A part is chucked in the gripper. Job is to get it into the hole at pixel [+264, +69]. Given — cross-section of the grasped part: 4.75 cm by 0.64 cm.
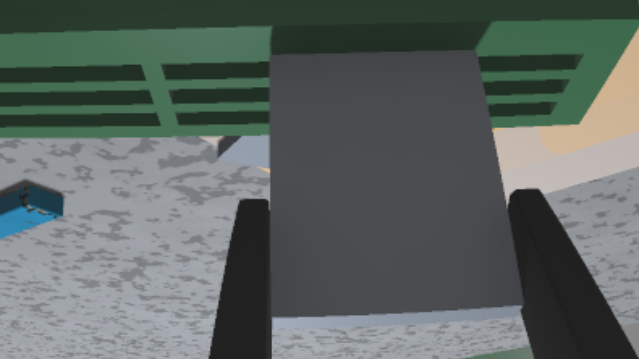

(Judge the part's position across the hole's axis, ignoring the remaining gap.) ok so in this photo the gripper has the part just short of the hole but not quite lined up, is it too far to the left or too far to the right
too far to the right
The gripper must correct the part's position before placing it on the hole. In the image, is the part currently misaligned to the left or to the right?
To the right
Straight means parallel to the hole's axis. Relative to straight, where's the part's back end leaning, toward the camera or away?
It's leaning toward the camera.
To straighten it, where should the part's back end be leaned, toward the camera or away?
It should be leaned away from the camera.
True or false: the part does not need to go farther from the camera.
False
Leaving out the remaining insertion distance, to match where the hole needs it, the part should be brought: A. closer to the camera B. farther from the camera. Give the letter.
B
